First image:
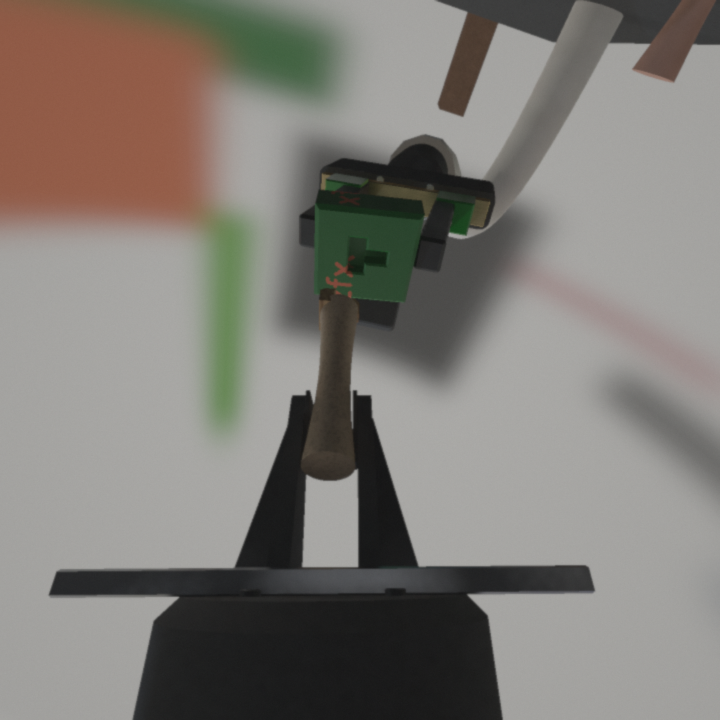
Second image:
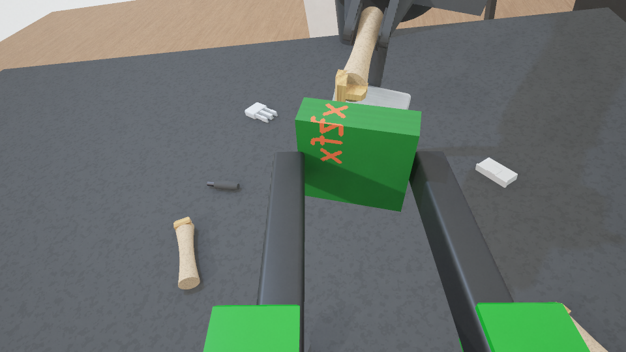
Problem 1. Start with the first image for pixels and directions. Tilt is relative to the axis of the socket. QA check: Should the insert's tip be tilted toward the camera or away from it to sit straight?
The tip should be tilted 2° away from the camera.
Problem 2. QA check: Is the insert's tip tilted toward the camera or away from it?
The tip is tilted 2° toward the camera.
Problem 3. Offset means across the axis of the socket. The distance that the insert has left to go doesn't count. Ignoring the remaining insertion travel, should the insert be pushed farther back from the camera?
No.
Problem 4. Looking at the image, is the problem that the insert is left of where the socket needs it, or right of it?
It's left of it.
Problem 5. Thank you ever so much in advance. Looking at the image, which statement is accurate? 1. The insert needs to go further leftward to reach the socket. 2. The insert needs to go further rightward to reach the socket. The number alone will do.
2
